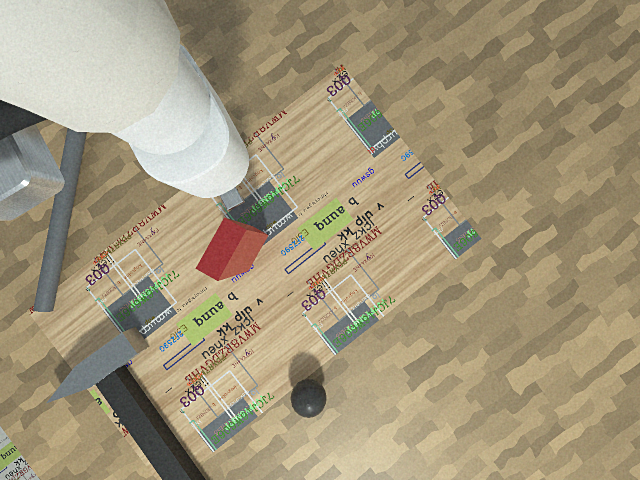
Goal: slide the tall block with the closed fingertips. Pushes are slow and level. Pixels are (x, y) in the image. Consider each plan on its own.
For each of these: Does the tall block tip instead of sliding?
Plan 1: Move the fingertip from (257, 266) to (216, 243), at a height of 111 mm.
Yes.
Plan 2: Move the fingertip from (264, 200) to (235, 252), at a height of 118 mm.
Yes.
